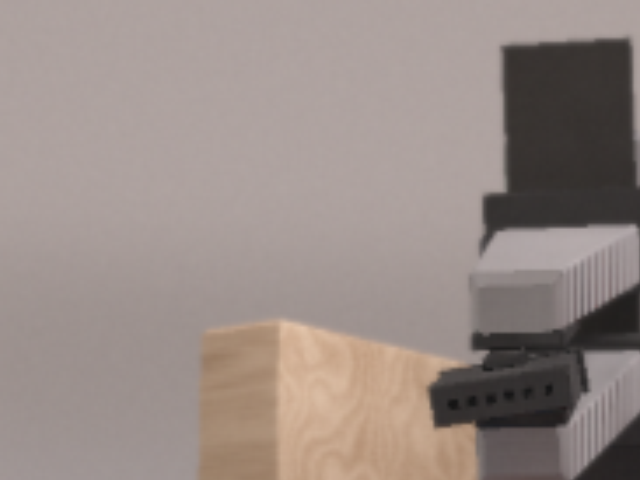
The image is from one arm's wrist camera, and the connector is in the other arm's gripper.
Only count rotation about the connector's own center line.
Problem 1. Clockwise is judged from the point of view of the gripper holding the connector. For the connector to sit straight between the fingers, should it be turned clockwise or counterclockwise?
counterclockwise

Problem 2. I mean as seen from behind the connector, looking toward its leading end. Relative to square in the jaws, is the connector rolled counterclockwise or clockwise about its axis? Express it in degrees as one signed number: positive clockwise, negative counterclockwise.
7

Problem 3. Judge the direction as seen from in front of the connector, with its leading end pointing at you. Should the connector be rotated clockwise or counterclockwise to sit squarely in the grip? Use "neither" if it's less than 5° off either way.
clockwise

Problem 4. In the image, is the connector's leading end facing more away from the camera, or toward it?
toward

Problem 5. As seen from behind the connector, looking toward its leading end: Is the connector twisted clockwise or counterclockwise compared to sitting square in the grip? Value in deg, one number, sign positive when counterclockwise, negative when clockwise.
-7
